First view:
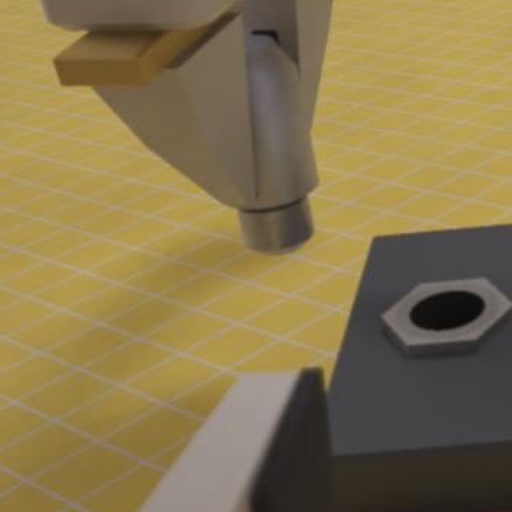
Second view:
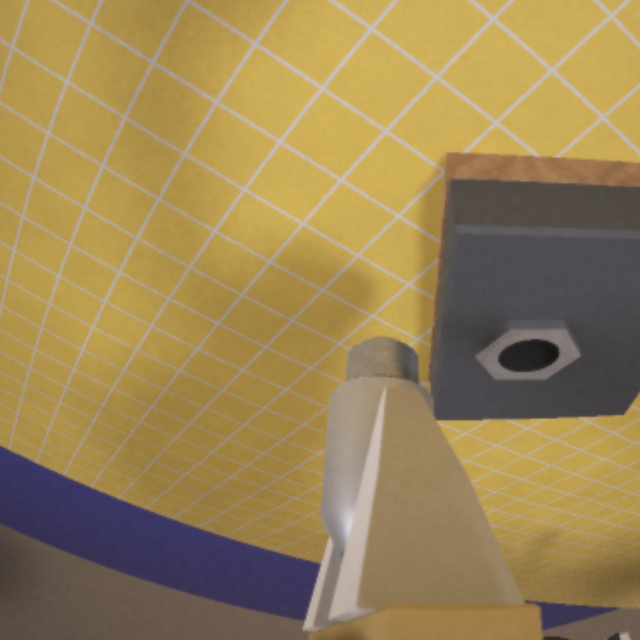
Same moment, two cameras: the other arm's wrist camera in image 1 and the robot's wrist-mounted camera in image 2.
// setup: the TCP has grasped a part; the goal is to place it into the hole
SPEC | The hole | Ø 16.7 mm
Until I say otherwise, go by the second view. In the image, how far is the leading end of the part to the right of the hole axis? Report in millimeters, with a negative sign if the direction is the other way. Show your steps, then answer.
Tip at (383, 351), hole at (529, 356)
Gap along the axis ≈ 10.2 mm
Pushed straight in, it lands at (384, 314)
Its miss has a component of 142.2 px to the left
Scale that way ≈ 4.01 px/mm
Offset = 142.2 / 4.01 = 35.5 mm
Answer: -35.5
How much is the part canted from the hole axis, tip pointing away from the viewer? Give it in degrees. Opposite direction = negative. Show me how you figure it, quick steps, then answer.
If it were straight, the part would be seen about 58° from end-on
It's seen about 54° from end-on
Its rear end leans 58 - 54 = 4° toward the viewer, so its tip points away from the viewer
Answer: 4
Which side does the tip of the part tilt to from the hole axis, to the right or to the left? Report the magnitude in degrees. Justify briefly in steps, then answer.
Tip at (383, 351)
10 mm back along its center line: (382, 388)
If it were straight, that would be at (381, 390)
The difference has a component of 0.8 px to the right
At about 4.6 px/mm, that's 0.8 / 4.6 = 0.2 mm
Its rear end leans asin(0.2 / 10) = 1° that way, so its tip points to the left
Answer: 1 degree left
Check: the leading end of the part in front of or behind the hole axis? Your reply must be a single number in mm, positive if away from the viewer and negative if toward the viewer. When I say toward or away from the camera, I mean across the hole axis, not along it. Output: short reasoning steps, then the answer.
The second view: tip at (383, 351), hole at (529, 356)
The first view: tip at (281, 245), hole at (447, 310)
Let g be the gap along the axis, d the offset away from the second view's camera, and s the offset to the right in the second view
s ≈ -35.5 mm
In the second view it looks -5.2 mm out along the axis: 0.86 g + 0.51 d + 0.07 s = -5.2
In the first view it looks 21.5 mm out along the axis: 0.86 g - 0.51 d - 0.03 s = 21.5
Solving: g = 10.3 mm, d = -22.7 mm
Answer: -22.7
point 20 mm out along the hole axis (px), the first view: (432, 230)
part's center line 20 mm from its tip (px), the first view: (264, 163)
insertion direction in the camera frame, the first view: [0.10, 0.88, 0.47]
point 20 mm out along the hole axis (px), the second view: (537, 423)
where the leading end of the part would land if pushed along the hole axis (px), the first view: (290, 283)
